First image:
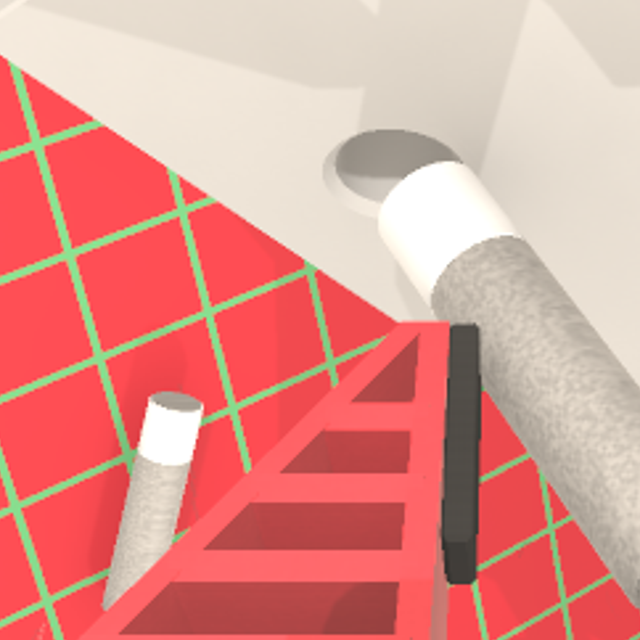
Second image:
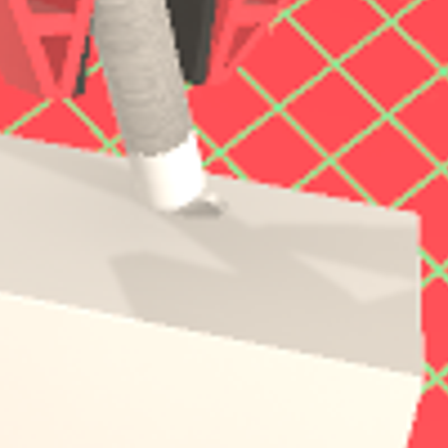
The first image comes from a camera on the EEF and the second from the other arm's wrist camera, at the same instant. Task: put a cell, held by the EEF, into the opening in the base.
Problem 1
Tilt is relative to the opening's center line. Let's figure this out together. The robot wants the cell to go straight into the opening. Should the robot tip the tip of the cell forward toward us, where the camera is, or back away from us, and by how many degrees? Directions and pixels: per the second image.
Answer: Forward toward us, 26 degrees.

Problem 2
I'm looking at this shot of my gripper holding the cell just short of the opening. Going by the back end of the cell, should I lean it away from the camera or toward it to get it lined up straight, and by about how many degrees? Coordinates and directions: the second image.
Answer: Away from the camera, 26°

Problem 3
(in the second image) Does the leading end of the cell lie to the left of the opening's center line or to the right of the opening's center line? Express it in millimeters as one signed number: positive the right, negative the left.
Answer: -3

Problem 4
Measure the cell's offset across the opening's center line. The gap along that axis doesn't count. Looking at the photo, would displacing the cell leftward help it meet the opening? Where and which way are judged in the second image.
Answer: No

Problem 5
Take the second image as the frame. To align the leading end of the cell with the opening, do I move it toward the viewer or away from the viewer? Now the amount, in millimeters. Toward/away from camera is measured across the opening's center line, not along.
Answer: 2 mm away

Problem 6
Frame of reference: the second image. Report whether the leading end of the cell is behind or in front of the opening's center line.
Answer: in front

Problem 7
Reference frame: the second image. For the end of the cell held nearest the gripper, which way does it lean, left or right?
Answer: left
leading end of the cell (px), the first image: (426, 203)
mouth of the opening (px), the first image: (394, 176)
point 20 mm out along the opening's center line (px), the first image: (380, 357)
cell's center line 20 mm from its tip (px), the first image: (533, 350)
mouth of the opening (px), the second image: (187, 201)
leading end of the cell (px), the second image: (171, 186)
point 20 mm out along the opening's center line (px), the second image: (207, 73)
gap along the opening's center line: 3 mm
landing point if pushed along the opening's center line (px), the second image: (168, 202)
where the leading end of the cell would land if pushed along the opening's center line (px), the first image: (428, 182)

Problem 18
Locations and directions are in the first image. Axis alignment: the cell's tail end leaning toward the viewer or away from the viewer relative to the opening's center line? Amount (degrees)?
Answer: 9° toward

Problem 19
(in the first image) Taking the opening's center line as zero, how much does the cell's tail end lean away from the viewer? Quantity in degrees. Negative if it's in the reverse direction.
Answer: -9

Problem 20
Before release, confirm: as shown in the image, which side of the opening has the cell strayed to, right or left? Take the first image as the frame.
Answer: Right

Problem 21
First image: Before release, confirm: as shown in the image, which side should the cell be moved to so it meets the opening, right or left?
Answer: Left
